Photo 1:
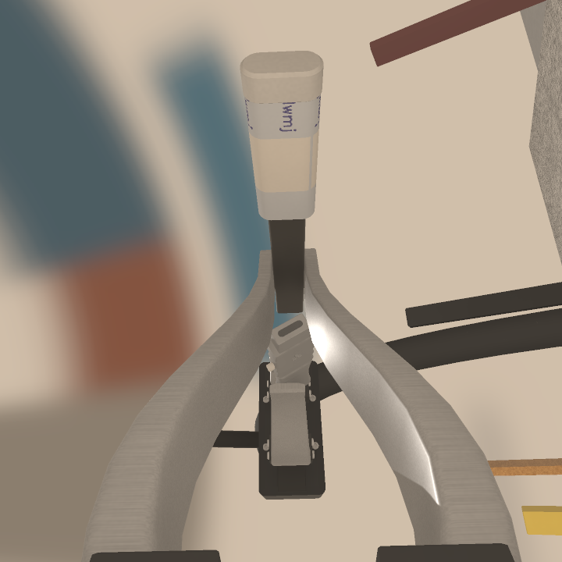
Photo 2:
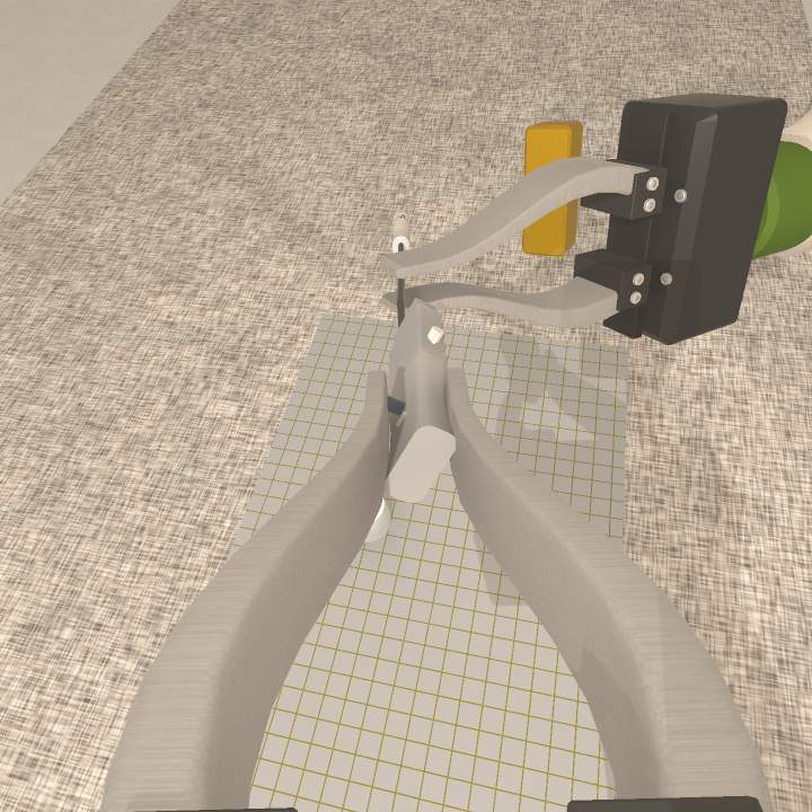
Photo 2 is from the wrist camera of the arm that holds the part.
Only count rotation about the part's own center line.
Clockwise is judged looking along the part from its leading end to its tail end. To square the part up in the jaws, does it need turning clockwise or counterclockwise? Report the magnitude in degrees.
clockwise, 29.2°
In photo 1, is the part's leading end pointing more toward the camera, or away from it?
toward
